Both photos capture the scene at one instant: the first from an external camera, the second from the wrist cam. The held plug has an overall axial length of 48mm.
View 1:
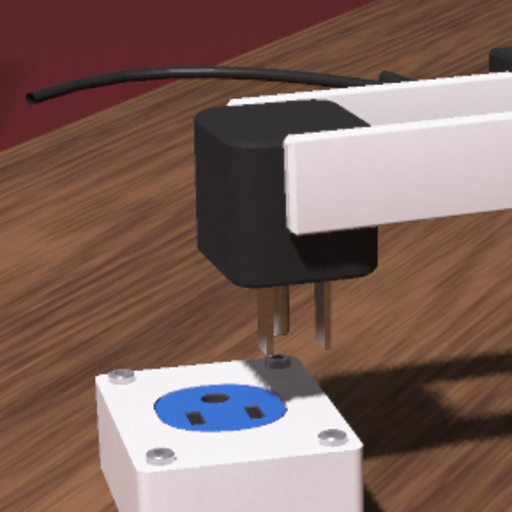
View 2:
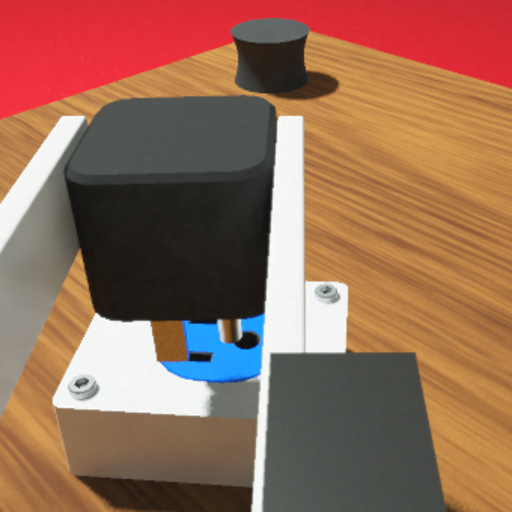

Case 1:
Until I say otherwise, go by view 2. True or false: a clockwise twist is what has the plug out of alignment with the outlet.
False

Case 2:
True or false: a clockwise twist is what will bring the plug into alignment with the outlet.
True

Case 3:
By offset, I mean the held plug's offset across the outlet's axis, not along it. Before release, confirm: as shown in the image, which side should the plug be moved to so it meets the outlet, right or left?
Right

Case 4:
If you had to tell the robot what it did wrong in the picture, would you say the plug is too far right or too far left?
I'd say it's too far left.

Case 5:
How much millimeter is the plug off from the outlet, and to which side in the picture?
4 mm to the left

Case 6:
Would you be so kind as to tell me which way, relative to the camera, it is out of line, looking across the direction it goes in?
Toward the camera
